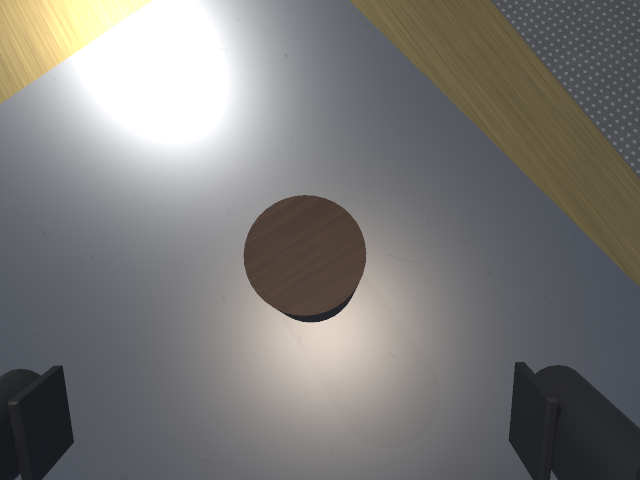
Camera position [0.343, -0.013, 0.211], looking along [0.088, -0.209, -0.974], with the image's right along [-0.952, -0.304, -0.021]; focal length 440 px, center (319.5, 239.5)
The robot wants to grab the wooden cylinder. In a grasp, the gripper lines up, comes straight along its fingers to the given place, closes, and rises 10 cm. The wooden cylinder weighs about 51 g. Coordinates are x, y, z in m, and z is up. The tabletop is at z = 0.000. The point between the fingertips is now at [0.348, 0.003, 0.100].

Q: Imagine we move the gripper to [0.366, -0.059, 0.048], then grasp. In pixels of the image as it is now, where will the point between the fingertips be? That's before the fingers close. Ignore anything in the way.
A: [307, 207]

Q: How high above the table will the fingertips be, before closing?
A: 0.048 m

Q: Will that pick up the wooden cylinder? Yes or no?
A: Yes

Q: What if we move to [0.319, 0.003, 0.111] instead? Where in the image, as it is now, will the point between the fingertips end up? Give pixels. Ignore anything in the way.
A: [414, 454]

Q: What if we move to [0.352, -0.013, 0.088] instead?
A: [295, 332]
